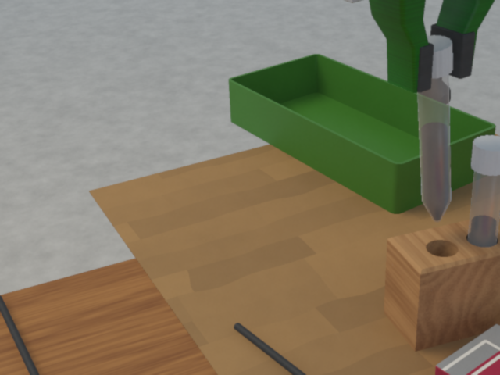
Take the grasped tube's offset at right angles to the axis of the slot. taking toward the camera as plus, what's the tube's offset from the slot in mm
-11.7 mm
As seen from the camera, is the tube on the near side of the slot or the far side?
far
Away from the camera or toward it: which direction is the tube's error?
Away from the camera.
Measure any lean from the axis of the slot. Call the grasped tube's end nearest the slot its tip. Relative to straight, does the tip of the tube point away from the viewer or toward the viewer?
away
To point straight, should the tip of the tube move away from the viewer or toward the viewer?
toward
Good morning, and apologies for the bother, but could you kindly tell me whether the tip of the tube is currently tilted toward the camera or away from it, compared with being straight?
Away
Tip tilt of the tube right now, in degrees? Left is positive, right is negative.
-5°
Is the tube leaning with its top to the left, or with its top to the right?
Top to the left
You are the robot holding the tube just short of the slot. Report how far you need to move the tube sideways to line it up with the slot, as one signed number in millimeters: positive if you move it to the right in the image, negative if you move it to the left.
+3.8 mm
